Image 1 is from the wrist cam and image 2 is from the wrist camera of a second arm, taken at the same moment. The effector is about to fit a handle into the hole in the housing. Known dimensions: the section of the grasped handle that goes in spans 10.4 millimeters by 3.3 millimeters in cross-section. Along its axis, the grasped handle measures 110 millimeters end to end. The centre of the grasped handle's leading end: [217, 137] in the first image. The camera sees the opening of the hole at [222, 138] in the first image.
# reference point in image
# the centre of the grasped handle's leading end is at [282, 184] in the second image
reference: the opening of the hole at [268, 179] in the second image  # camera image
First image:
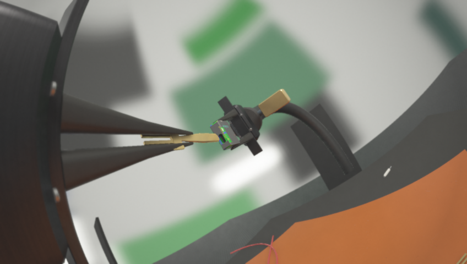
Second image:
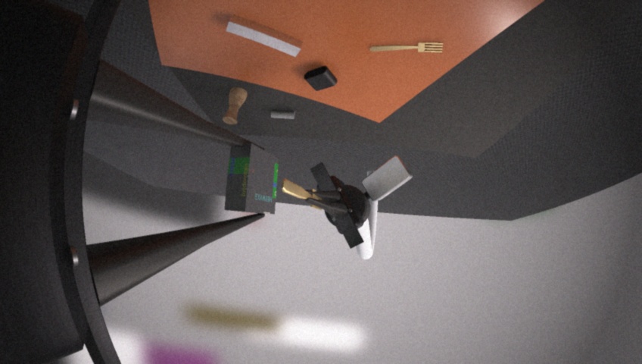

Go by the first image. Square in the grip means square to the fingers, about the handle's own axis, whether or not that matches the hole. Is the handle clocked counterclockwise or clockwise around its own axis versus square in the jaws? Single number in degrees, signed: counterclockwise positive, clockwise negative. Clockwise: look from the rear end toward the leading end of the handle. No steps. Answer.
29
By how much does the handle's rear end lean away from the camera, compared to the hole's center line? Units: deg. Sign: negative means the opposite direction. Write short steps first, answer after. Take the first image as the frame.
Leading end at [217, 137]
50 mm back along its center line: [194, 138]
If it were straight, that would be at [195, 140]
The difference has a component of 0.9 px away from the camera
At about 0.94 px/mm, that's 0.9 / 0.94 = 1.0 mm
Its rear end leans asin(1.0 / 50) = 1° that way, so its leading end points towards the camera
Answer: 1
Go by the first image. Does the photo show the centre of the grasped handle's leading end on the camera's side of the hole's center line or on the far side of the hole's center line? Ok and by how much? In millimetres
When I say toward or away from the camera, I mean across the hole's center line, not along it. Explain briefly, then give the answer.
The first image: leading end at [217, 137], hole at [222, 138]
The second image: leading end at [282, 184], hole at [268, 179]
Let g be the gap along the axis, d the offset away from the first image's camera, and s the offset downward in the first image
s ≈ -1.5 mm
In the first image it looks 4.9 mm out along the axis: 0.38 g + 0.92 d + 0.01 s = 4.9
In the second image it looks 10.7 mm out along the axis: 0.5 g - 0.63 d - 0.6 s = 10.7
Solving: g = 17.3 mm, d = -1.8 mm
Answer: 1.8 mm to the camera's side
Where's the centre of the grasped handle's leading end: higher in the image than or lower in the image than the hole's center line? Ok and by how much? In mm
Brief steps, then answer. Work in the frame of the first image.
Leading end at [217, 137], hole at [222, 138]
Gap along the axis ≈ 17.4 mm
Pushed straight in, it lands at [223, 137]
Its miss has a component of 1.2 px up in the image
Scale that way ≈ 0.8 px/mm
Offset = 1.2 / 0.8 = 1.5 mm
Answer: 1.5 mm higher
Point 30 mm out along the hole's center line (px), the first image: [211, 139]
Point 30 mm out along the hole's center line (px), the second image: [286, 185]
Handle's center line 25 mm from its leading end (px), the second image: [294, 189]
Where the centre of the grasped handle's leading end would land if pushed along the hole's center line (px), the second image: [271, 180]
